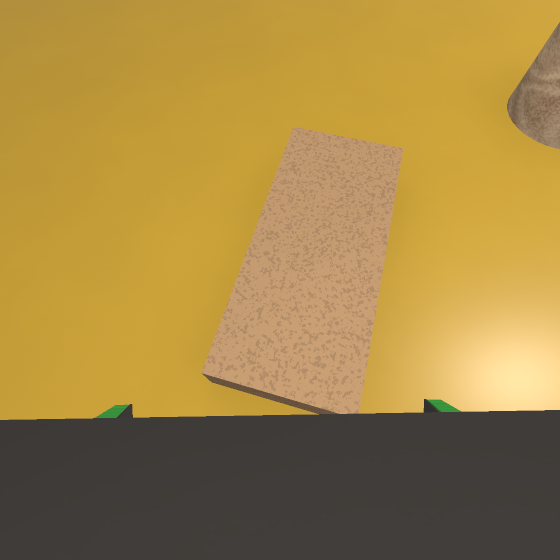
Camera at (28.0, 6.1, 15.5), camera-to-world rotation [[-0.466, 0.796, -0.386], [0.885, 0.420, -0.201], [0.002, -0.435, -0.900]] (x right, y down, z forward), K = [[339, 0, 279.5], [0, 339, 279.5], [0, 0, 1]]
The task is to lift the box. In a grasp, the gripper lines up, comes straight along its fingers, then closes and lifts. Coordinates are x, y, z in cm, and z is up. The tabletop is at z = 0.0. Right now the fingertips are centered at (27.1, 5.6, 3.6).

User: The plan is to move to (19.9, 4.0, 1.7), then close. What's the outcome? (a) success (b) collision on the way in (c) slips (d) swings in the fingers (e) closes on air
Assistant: a

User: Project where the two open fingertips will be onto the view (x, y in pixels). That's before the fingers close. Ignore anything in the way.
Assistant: (218, 252) and (421, 249)
